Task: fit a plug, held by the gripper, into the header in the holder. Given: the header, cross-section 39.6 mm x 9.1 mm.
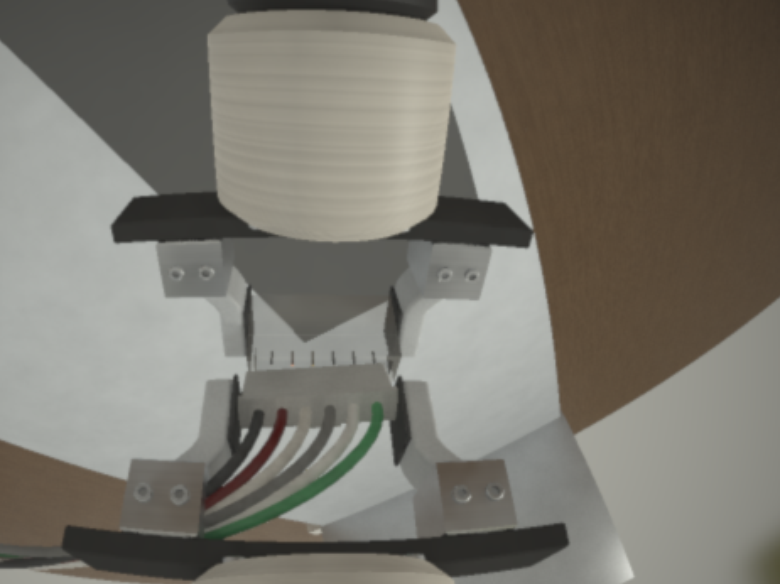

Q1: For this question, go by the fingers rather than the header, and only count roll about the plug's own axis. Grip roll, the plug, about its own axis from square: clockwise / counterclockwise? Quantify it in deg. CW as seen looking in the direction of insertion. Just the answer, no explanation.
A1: 4° counterclockwise
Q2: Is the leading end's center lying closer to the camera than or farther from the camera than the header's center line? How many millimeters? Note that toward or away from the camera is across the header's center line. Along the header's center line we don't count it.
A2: 0 mm
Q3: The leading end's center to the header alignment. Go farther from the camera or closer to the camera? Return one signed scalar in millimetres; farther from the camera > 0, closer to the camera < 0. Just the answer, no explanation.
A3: 0
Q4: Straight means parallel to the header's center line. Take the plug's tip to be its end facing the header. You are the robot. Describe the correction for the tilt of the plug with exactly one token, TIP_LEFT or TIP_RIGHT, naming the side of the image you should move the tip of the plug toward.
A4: TIP_RIGHT
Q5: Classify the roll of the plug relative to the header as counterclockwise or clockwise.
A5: counterclockwise
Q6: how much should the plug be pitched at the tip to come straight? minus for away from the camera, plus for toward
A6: +27°
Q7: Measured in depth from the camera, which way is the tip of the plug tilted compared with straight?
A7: Away from the camera
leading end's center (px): [315, 380]
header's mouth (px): [323, 369]
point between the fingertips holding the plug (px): [317, 391]
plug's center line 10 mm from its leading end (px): [317, 398]
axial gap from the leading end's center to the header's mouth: 3 mm
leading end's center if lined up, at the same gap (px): [324, 379]
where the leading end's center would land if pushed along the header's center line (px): [315, 370]
